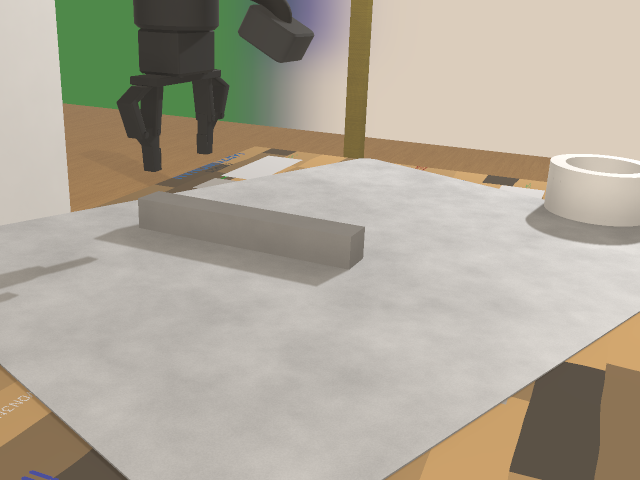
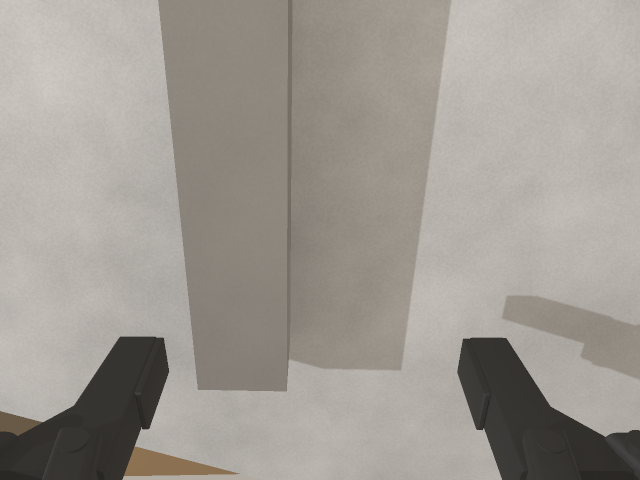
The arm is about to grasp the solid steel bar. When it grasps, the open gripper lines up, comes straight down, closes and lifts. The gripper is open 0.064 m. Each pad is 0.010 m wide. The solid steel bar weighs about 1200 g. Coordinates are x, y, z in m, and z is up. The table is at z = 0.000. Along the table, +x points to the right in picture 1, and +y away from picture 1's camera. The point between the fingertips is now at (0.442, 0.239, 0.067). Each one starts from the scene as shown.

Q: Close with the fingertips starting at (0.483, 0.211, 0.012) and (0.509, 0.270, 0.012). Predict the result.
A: It's held firmly, and lifts cleanly.

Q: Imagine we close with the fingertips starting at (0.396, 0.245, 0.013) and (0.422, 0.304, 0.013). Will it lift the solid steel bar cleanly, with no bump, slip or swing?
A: No.

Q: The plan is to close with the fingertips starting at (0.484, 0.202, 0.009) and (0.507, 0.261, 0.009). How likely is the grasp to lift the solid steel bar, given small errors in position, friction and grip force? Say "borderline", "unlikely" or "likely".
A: likely
